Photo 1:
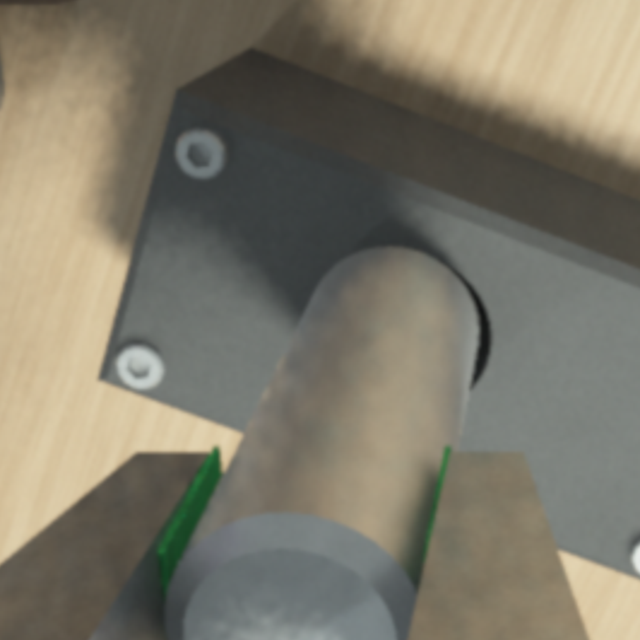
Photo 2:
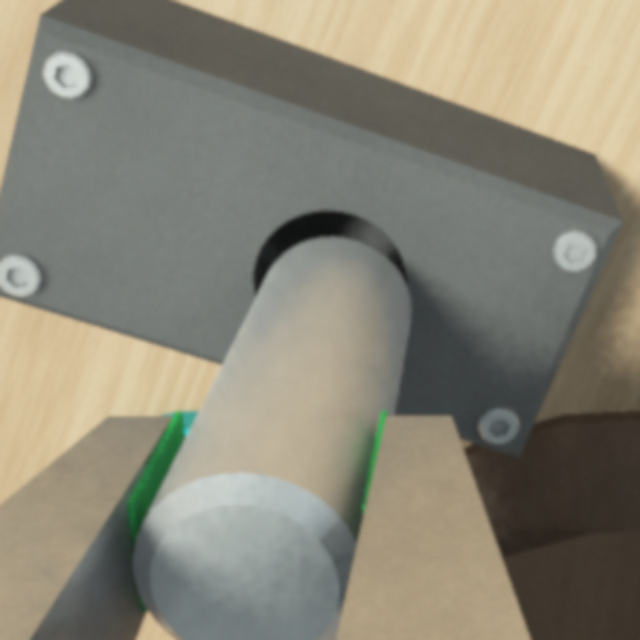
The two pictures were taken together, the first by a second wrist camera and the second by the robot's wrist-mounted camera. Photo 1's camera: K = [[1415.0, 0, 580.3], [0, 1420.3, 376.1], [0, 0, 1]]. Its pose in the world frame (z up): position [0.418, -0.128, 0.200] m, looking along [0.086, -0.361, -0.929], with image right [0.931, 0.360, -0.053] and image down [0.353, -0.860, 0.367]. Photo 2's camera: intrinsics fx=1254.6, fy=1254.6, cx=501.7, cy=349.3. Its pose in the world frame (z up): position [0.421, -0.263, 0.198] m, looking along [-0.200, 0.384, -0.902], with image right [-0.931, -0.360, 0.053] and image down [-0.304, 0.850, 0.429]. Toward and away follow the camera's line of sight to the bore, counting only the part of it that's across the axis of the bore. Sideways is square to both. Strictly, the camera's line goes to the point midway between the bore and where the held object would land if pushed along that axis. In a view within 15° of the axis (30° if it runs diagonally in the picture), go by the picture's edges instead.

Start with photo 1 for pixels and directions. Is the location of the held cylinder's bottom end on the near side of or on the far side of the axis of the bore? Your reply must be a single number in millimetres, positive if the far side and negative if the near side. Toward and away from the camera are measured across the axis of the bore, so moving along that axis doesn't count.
-1.6
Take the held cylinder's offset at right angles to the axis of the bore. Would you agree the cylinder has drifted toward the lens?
Yes
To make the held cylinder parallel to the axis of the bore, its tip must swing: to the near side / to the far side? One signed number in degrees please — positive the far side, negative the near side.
0
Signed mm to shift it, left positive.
-2.0 mm
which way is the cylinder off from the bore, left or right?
left
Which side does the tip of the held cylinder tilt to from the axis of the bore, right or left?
Left
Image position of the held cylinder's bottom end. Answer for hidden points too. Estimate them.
x=395, y=322
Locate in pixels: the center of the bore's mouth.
x=406, y=334
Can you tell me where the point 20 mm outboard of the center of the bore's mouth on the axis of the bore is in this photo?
x=376, y=395
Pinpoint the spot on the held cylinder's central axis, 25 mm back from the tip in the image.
x=367, y=407
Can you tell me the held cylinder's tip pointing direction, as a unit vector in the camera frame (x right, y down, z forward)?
[0.00, -0.40, 0.92]
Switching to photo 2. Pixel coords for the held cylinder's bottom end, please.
x=337, y=303
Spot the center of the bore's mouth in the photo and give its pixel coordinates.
x=330, y=283
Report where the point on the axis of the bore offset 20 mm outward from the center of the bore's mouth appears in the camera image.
x=319, y=343
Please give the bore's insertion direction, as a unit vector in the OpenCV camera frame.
[-0.05, -0.43, 0.90]
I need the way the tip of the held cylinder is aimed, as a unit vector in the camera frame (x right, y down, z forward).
[0.00, -0.40, 0.92]
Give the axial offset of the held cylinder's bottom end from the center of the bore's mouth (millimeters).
2.0
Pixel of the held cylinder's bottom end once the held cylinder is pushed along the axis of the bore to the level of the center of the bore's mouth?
x=338, y=298
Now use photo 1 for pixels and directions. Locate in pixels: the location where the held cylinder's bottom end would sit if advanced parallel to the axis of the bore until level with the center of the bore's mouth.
x=398, y=317
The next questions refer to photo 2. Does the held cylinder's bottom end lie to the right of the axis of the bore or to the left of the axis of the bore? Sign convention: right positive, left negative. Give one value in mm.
1.5
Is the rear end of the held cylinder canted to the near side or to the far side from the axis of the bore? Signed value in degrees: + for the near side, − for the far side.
1
